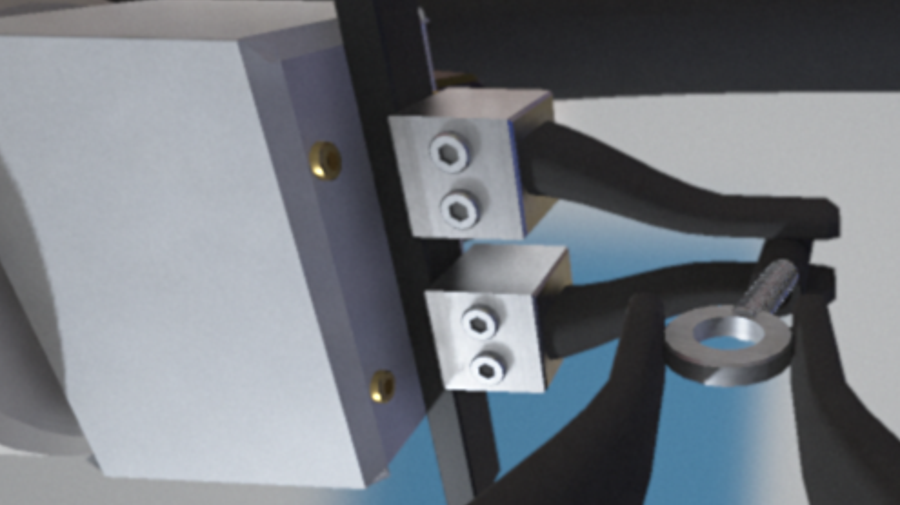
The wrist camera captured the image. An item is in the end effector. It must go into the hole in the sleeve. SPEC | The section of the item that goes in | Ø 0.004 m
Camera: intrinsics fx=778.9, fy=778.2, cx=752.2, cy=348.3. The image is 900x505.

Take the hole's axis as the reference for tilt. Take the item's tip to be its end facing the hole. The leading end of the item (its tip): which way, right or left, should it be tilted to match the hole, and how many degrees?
Left, 10.9°

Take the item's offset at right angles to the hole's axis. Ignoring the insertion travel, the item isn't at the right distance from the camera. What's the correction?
Move it farther from the camera.

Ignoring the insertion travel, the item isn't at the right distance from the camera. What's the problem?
It's too close to the camera.

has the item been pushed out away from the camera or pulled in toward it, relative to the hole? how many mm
pulled in toward the camera, 6.5 mm
